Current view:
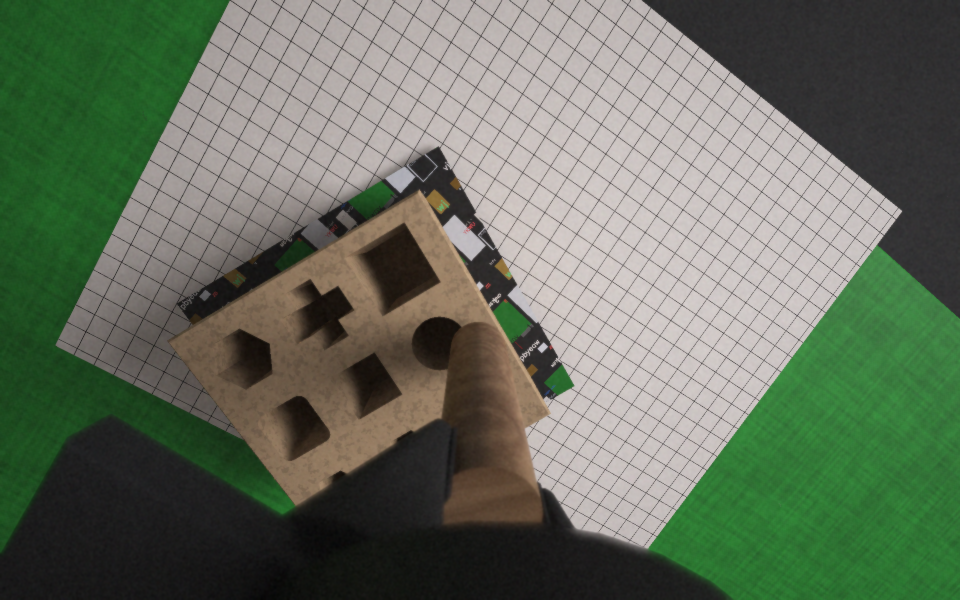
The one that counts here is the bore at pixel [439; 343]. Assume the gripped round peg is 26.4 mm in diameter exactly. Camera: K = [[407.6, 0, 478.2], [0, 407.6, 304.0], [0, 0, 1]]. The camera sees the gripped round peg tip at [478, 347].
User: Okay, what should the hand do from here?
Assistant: Swing the gripped round peg's tail end 3° right and 5° toward the camera, pivoting on its leading end. Shift the gripped round peg 0.0187 m left and 0.0015 m toward the camera. Then push it straight in.
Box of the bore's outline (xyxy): [411, 316, 467, 370]
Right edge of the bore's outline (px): [467, 341]
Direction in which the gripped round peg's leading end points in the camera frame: [-0.02, -0.27, 0.96]
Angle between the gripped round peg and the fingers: 3°
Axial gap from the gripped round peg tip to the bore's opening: 0.0076 m
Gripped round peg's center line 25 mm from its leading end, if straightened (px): [482, 364]
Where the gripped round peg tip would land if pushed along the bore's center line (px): [477, 343]
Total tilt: 6°
